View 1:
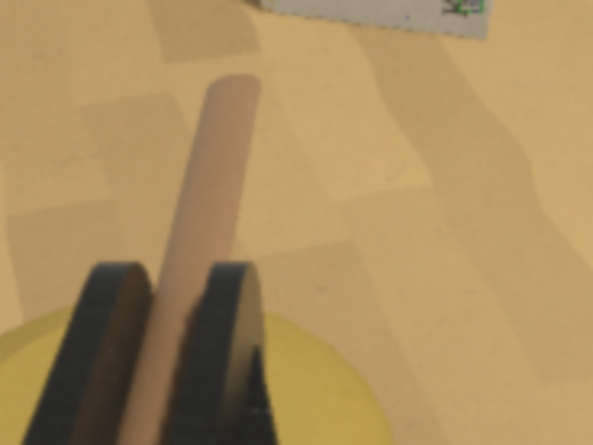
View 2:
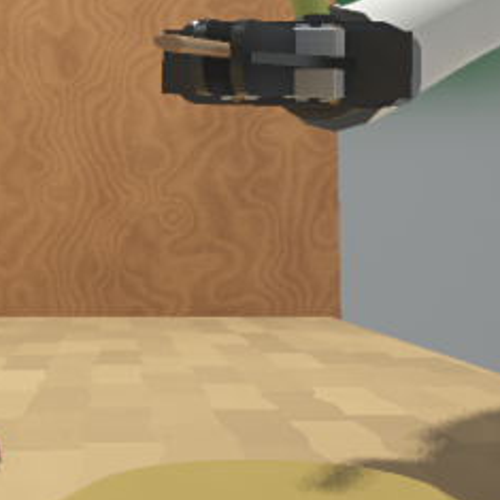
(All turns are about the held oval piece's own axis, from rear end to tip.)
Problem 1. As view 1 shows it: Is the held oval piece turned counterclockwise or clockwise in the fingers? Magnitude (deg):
Counterclockwise, 14°
